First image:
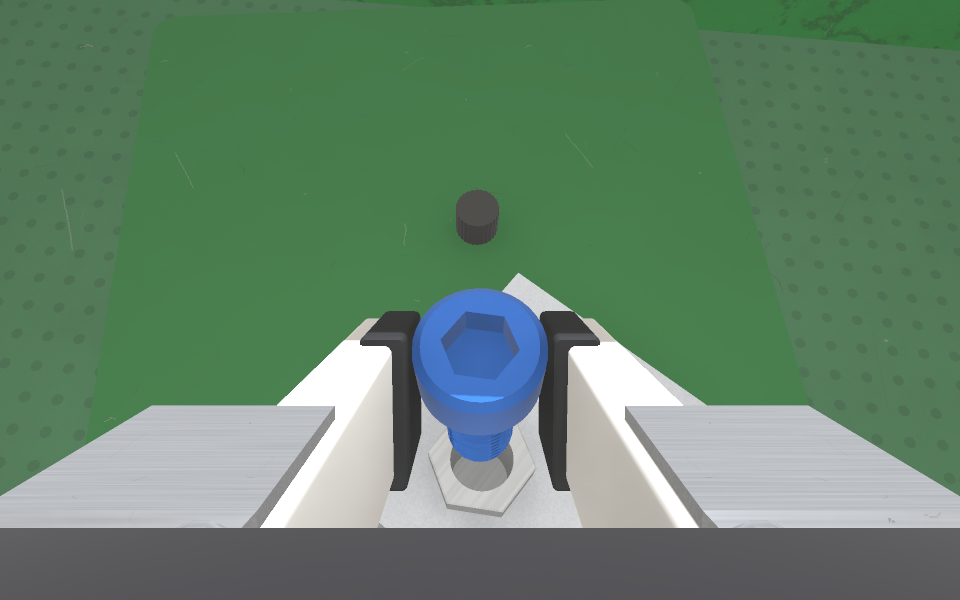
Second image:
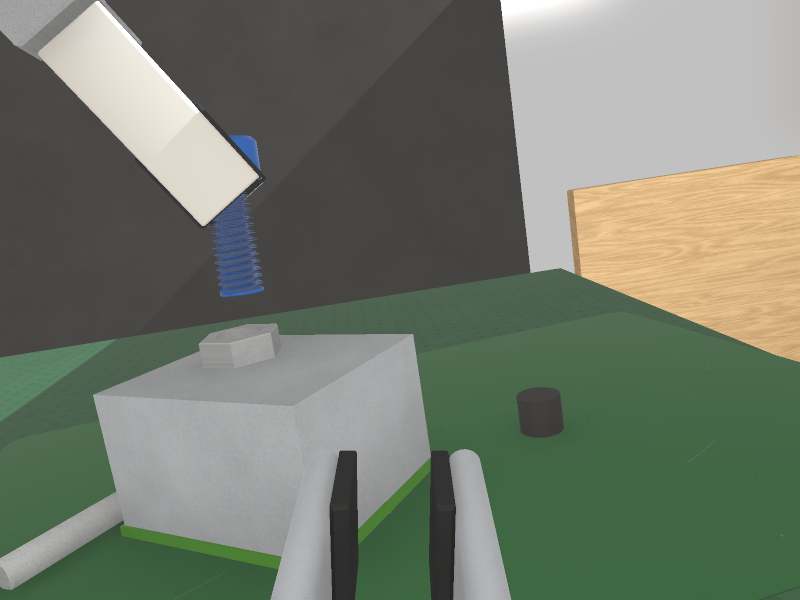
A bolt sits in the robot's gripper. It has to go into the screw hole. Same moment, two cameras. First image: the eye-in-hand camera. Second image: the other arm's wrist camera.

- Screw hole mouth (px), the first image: [481, 458]
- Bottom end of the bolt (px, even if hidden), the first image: [480, 431]
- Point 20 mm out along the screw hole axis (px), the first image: [484, 440]
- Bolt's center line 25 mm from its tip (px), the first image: [480, 397]
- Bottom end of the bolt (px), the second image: [242, 292]
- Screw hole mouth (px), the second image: [238, 333]
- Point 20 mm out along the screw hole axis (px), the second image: [228, 278]
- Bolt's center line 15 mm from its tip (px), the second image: [235, 251]
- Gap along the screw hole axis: 14 mm
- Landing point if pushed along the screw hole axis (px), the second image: [249, 330]
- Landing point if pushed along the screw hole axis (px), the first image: [478, 444]
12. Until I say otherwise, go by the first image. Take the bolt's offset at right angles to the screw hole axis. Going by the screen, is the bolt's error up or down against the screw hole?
The error is up on the screen.
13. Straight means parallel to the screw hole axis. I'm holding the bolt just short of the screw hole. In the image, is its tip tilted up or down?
Down
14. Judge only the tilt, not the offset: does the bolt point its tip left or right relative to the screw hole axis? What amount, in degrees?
2 degrees right
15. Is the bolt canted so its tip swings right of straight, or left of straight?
Right
